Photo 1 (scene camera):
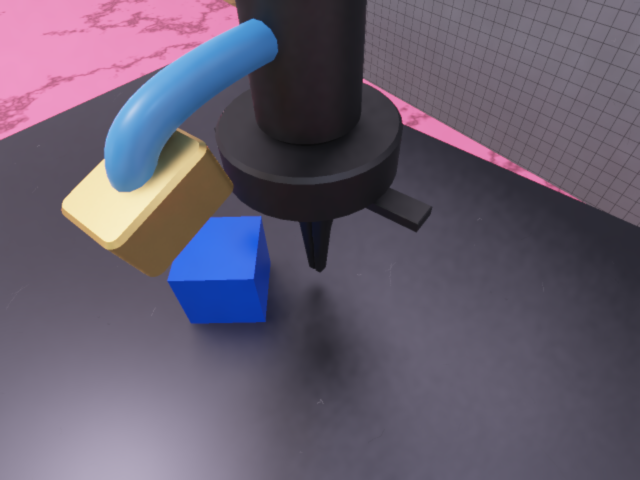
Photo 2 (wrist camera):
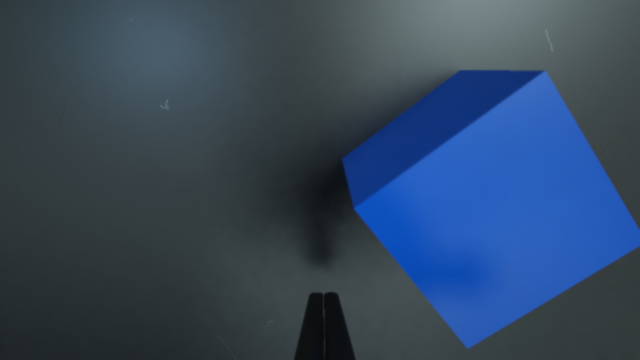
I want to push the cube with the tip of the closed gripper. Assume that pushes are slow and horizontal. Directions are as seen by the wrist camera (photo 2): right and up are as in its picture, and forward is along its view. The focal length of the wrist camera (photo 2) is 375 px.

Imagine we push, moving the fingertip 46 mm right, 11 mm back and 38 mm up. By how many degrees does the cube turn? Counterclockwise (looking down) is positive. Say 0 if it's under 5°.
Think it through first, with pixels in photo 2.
The push goes from [323, 299] to [476, 185].
In photo 2, it goes mostly right.
The center of mass is at [463, 192]. Projected to the push's height, it's at [450, 180].
The push's line passes below the center of mass.
Pushing right, below the center of mass, turns it counterclockwise.
Answer: 38
